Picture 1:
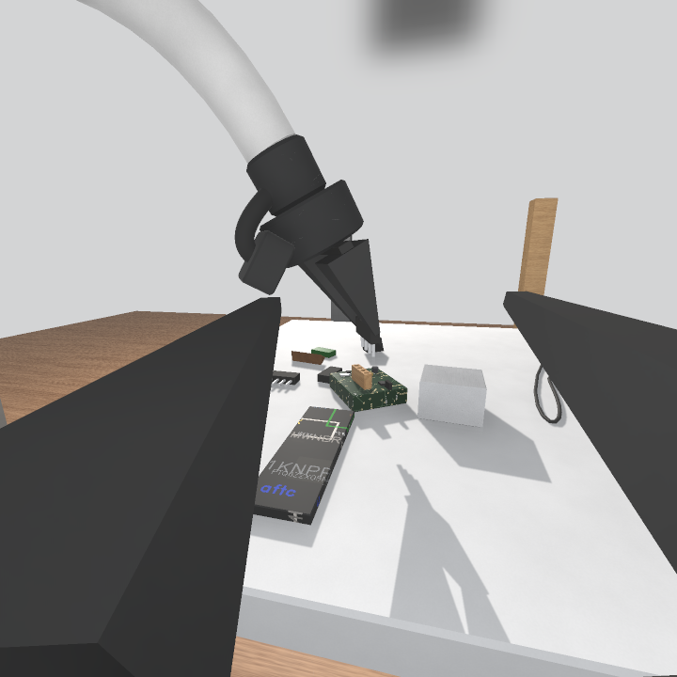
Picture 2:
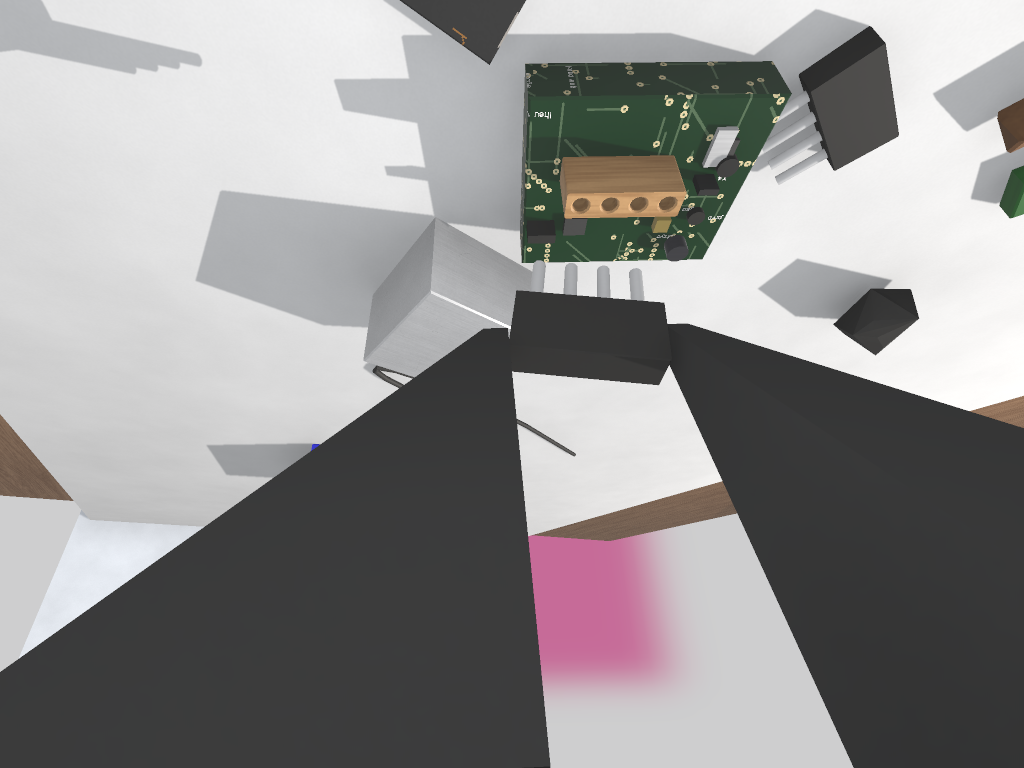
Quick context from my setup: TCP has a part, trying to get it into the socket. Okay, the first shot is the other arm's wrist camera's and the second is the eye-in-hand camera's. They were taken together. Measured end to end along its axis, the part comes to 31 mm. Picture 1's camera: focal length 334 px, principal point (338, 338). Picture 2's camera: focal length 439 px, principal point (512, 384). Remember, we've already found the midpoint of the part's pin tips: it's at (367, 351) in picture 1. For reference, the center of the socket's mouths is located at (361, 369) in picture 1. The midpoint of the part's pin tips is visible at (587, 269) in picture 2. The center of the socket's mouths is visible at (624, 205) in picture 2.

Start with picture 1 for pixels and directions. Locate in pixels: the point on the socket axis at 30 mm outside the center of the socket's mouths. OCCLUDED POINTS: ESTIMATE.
(361, 340)

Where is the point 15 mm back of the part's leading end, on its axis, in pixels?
(367, 336)

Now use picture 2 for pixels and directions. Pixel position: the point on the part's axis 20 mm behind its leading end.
(586, 327)

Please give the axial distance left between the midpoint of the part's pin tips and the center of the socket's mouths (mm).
22

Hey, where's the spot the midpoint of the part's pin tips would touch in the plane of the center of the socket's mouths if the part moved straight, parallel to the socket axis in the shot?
(577, 208)

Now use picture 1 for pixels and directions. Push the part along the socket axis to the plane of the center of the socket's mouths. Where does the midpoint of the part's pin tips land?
(367, 373)

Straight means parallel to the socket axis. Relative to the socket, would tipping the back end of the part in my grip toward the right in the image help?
Yes

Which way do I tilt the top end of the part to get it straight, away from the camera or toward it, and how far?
Away from the camera, 10.5 degrees

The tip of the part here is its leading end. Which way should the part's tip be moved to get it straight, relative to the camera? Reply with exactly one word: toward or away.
toward

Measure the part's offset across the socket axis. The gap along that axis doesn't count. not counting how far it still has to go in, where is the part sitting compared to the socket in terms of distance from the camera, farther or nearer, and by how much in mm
nearer, 11 mm

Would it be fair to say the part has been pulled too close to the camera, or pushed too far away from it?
pulled
